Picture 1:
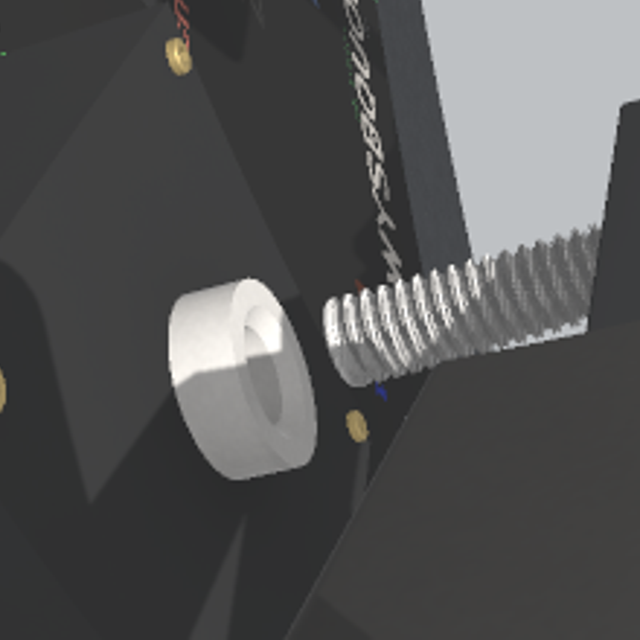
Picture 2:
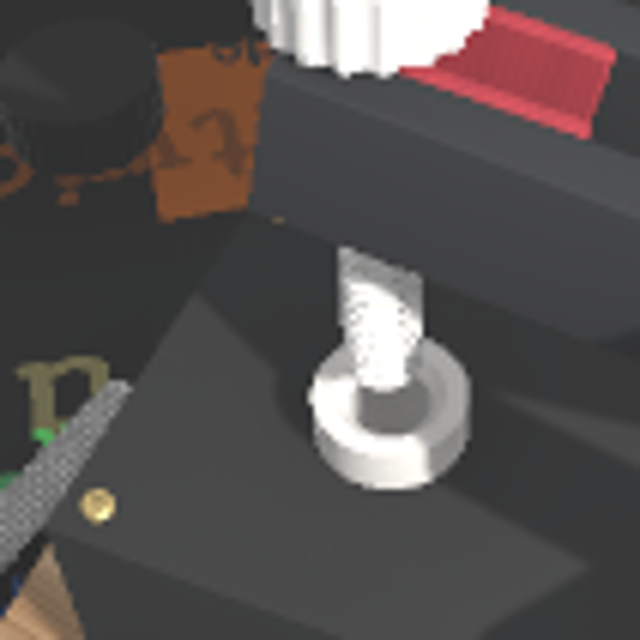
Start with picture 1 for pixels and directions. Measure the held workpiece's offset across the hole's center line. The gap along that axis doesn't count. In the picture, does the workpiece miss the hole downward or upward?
It misses upward in the picture.
